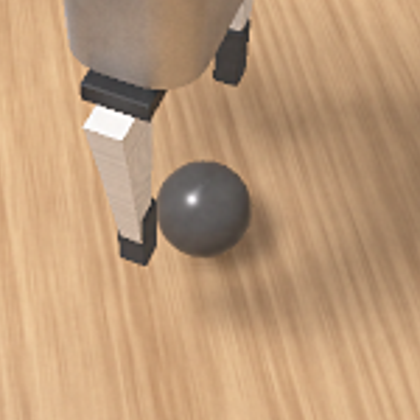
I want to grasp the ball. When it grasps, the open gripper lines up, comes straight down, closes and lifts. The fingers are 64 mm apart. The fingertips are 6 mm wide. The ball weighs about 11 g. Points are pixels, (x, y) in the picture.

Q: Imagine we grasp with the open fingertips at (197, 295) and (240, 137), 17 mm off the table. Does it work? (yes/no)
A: yes
